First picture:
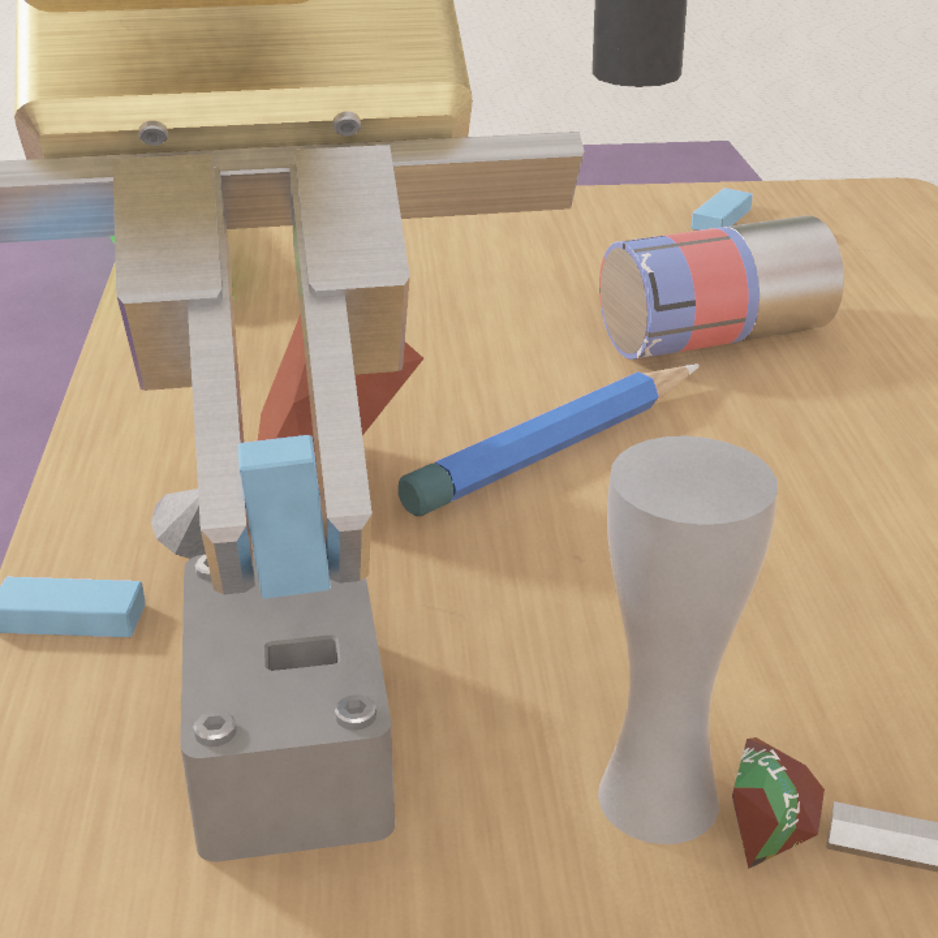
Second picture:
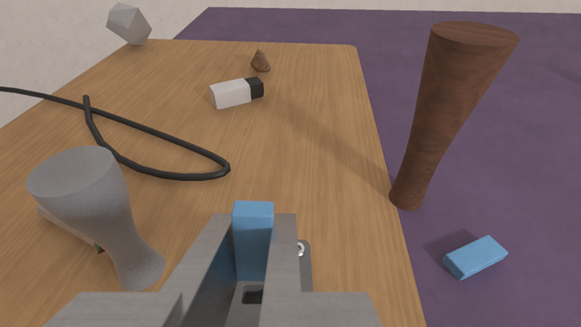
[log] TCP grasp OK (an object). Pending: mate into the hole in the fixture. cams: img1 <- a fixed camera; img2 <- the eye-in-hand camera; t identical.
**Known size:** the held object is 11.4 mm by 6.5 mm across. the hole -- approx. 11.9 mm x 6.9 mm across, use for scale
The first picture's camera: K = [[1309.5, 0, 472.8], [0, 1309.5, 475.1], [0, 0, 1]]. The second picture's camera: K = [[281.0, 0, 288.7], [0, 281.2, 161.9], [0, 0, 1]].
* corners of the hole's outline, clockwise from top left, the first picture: (266, 643), (335, 636), (338, 661), (268, 669)
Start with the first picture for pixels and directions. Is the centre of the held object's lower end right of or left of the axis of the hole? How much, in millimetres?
left, 0.2 mm
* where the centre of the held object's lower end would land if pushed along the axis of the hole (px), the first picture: (301, 652)
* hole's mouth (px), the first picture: (302, 652)
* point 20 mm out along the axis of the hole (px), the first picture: (294, 558)
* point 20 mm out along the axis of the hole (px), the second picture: (253, 266)
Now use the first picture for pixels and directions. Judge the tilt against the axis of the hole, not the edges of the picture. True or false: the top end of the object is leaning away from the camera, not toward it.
False
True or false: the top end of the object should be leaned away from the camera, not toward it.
True
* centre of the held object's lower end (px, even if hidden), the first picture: (295, 582)
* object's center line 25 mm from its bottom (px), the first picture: (278, 469)
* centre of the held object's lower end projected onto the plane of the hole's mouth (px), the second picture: (258, 293)
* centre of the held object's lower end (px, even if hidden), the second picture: (255, 273)
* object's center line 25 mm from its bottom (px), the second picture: (253, 217)
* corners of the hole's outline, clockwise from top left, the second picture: (243, 284), (274, 284), (273, 303), (240, 303)
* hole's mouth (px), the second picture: (258, 293)
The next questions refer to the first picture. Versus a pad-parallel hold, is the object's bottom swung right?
yes
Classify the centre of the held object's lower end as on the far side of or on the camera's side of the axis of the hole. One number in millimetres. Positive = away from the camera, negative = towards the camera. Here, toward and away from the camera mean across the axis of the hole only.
-0.1
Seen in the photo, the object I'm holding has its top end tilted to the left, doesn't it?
Yes
